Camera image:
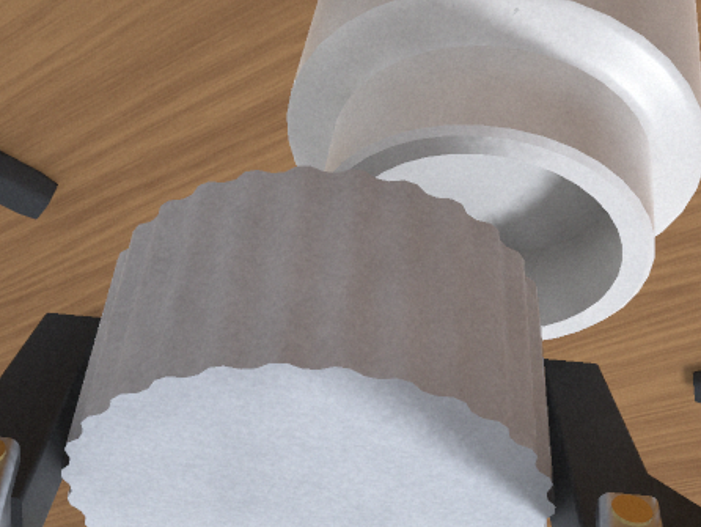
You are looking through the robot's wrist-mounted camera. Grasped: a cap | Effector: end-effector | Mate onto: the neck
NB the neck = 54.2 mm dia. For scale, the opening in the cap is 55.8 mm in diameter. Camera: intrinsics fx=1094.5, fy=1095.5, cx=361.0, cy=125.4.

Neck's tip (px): (479, 250)
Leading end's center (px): (325, 315)
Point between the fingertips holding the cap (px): (320, 371)
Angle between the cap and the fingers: 22°
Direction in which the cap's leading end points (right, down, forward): [0.05, -0.68, 0.73]
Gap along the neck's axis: 19.5 mm
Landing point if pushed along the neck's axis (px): (348, 213)
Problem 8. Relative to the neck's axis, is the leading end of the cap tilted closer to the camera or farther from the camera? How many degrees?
3° farther
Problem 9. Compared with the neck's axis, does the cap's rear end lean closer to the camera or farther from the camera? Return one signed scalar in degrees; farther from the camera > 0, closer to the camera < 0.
-3
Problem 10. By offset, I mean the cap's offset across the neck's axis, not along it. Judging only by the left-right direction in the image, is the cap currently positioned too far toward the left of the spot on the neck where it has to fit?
Yes
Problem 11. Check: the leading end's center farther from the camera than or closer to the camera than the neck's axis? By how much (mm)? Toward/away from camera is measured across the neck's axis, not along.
3.6 mm closer
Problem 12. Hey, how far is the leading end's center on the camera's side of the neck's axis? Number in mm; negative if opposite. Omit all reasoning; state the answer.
3.6
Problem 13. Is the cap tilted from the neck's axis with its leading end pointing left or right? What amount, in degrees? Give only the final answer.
6° left
